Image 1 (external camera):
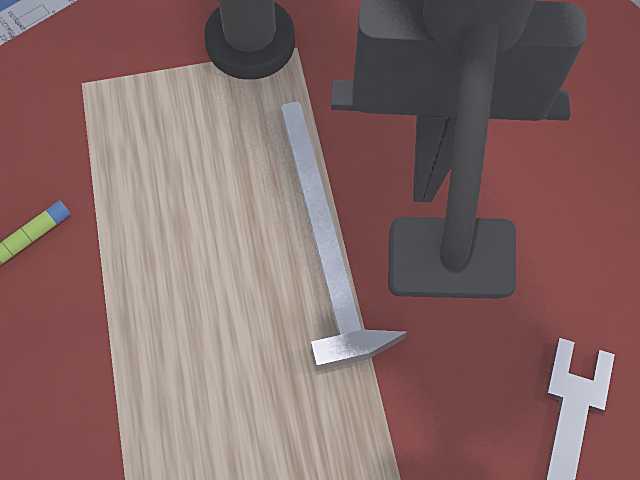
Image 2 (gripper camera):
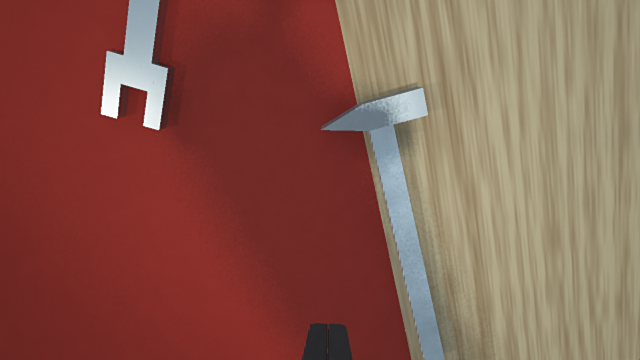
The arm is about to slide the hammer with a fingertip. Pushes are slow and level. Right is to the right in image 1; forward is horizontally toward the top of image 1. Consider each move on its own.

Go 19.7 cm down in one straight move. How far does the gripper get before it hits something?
About 19.1 cm

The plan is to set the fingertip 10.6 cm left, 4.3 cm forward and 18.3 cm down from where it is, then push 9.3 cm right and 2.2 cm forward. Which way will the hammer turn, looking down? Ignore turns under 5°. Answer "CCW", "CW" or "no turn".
CW

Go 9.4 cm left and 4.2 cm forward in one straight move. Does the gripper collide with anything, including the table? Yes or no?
No

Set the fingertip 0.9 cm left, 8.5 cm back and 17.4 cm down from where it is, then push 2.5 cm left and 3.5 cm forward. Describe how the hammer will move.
It slides along with almost no turn.

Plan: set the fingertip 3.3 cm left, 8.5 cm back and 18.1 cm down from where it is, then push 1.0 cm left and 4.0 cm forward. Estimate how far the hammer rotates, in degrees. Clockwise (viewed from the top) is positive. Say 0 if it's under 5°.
0
